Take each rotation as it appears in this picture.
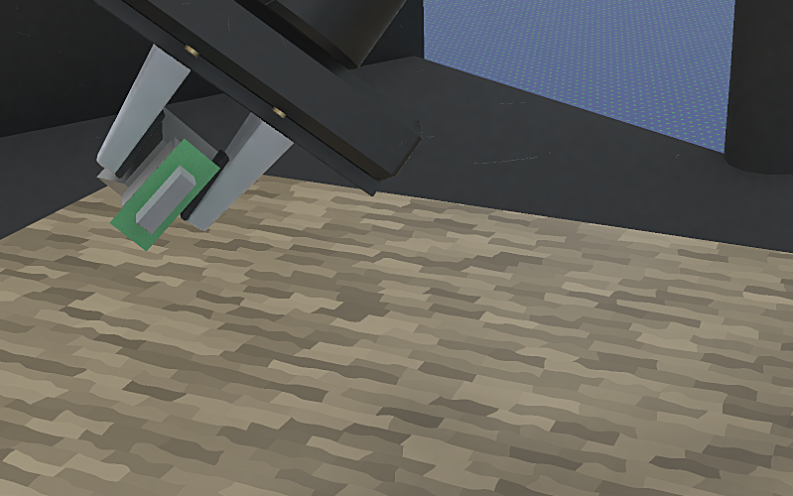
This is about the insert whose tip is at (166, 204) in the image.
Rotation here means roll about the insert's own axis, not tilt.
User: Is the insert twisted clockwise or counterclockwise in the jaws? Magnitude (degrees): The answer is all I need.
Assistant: 6° clockwise

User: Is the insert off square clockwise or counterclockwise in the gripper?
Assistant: Clockwise
